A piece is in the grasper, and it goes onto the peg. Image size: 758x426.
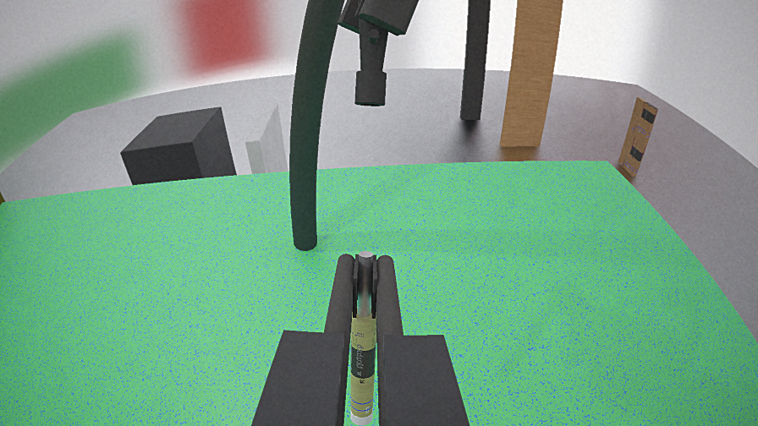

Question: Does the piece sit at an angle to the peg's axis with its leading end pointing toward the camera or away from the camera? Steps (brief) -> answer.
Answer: If it were straight, the piece would be seen about 88° from end-on
It's seen about 96° from end-on
Its tail end leans 96 - 88 = 8° away from the camera, so its leading end points toward the camera
Answer: toward

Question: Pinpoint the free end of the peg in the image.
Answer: [366, 254]

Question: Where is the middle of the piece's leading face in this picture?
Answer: [369, 104]

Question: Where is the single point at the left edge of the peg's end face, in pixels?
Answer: [358, 253]

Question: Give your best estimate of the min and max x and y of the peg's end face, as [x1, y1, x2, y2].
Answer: [358, 251, 373, 257]

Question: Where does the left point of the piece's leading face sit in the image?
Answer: [354, 104]

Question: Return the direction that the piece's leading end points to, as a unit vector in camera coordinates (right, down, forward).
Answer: [-0.05, 0.98, 0.18]

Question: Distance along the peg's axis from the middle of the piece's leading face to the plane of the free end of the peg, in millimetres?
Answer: 65.2 mm

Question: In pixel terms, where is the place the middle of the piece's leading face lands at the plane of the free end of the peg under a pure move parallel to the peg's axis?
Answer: [364, 255]

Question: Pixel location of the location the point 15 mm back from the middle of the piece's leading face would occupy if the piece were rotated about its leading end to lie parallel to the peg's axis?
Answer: [371, 67]
